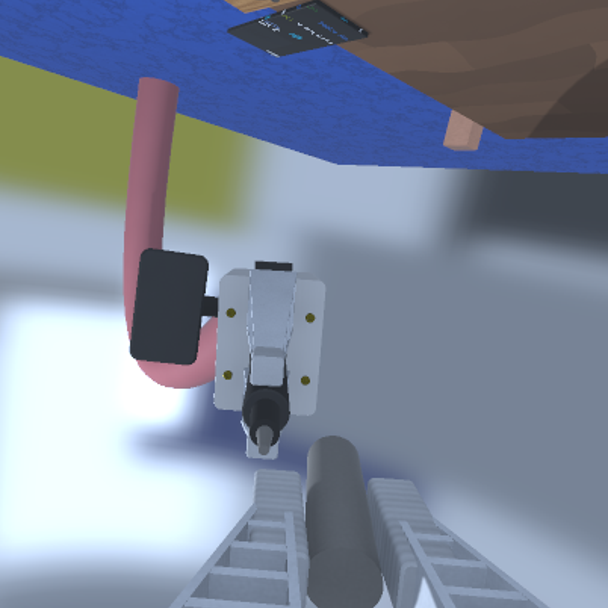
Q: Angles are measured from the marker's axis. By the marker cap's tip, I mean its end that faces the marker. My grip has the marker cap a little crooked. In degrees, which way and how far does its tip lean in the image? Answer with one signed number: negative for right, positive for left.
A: -5°

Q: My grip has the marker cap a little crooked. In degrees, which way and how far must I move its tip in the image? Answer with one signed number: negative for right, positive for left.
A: 5°

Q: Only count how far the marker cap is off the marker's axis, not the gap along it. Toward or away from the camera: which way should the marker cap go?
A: Toward the camera

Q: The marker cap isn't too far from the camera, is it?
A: Yes, it is.

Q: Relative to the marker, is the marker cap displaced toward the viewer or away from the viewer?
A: Away from the viewer

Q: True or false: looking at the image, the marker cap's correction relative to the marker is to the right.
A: False

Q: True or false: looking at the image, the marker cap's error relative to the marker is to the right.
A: True
